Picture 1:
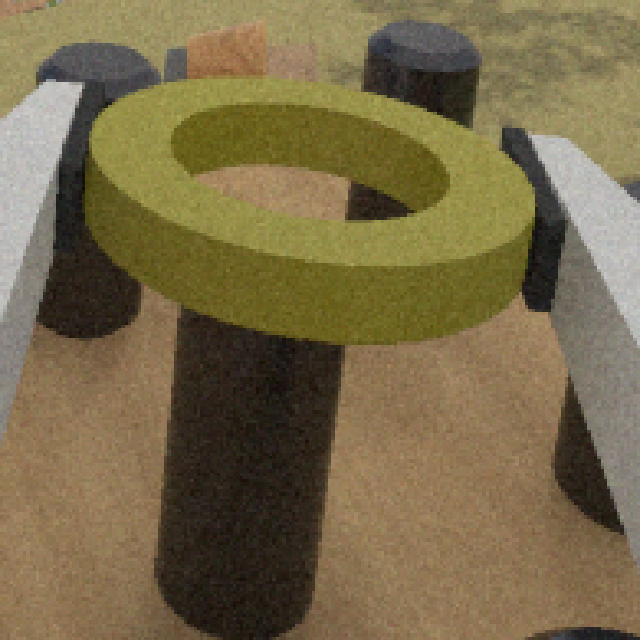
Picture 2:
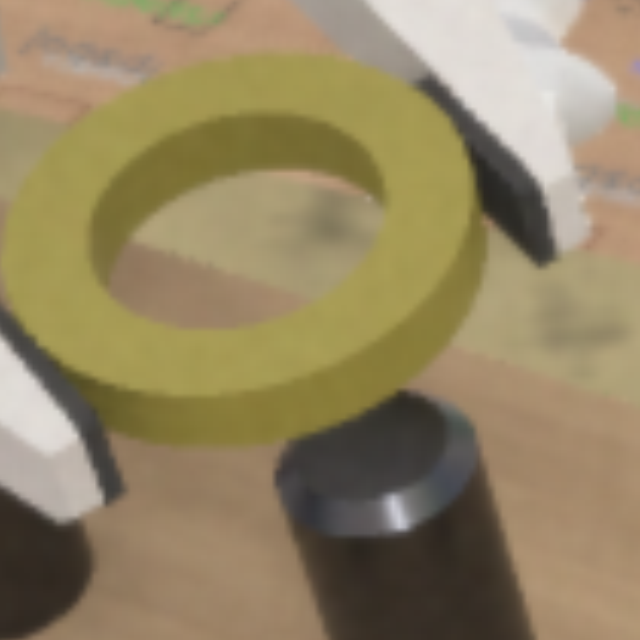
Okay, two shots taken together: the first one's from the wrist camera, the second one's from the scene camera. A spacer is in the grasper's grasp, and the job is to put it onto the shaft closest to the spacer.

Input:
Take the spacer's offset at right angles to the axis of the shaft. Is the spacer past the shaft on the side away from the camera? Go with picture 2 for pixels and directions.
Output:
Yes
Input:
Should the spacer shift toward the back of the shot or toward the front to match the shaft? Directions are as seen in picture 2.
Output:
Toward the front
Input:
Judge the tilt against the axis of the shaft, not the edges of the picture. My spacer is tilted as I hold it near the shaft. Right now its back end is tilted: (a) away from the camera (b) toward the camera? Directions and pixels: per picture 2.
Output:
b
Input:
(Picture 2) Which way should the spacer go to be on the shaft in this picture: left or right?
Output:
right
